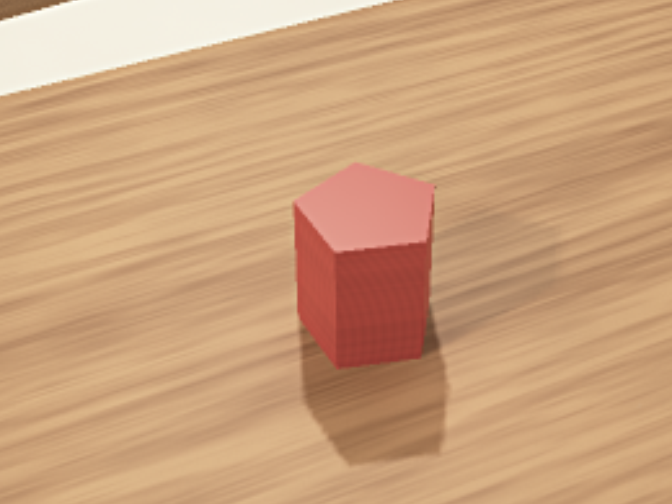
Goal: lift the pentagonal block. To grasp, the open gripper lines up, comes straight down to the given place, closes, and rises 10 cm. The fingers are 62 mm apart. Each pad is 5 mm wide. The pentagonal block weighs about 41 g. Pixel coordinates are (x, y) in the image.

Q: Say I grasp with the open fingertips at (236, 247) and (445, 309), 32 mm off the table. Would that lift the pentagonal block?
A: No.
